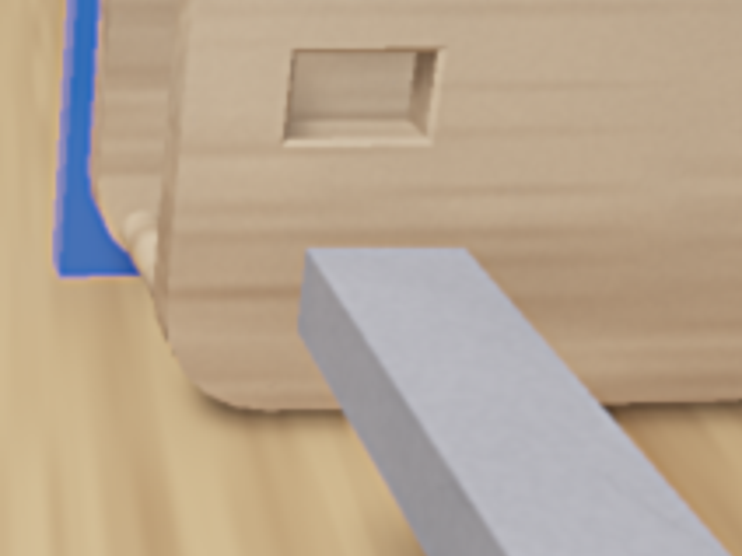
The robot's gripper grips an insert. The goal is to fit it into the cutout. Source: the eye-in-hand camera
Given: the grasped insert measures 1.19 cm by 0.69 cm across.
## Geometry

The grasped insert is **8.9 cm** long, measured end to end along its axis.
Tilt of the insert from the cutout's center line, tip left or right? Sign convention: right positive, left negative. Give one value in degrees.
3

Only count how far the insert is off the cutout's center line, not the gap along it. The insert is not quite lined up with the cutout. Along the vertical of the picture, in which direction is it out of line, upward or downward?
Downward

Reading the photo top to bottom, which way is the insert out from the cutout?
Toward the bottom

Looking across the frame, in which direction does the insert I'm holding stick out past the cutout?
To the left.

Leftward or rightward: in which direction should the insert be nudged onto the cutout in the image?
Rightward

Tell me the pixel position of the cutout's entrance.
[363, 97]

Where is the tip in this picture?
[379, 289]

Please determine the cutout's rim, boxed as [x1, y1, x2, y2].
[288, 53, 440, 141]

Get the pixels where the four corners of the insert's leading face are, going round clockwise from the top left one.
[305, 247], [463, 247], [451, 330], [296, 330]

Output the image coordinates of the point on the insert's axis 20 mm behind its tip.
[462, 406]

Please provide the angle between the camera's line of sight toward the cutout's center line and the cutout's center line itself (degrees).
26°

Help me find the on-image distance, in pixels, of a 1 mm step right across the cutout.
10.4

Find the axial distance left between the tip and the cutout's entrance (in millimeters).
39 mm

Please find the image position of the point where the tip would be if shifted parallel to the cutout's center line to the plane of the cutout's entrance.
[247, 127]

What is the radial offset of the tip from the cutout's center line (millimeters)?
11 mm
